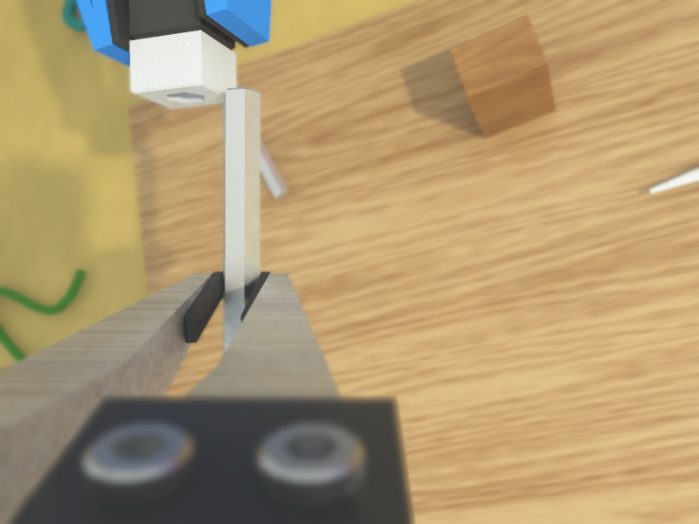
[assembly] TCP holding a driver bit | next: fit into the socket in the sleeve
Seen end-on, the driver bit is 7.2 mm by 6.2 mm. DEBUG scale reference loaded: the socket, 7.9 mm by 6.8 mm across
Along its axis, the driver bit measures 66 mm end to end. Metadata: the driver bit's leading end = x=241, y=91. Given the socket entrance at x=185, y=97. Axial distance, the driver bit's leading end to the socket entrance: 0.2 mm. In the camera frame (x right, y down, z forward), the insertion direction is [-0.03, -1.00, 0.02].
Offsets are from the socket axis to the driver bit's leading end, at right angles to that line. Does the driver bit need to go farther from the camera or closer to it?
Farther from the camera, by 6.1 mm.

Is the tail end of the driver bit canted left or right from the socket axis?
Left

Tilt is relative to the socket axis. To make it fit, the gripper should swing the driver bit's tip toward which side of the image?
Left

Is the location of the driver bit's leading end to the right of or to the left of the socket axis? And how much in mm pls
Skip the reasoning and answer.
Right, 10.2 mm
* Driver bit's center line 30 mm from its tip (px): x=241, y=256
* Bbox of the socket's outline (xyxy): [166, 92, 204, 102]
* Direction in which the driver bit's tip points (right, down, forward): [0.00, -1.00, 0.02]
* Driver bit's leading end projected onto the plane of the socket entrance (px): x=241, y=90
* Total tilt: 1.6°
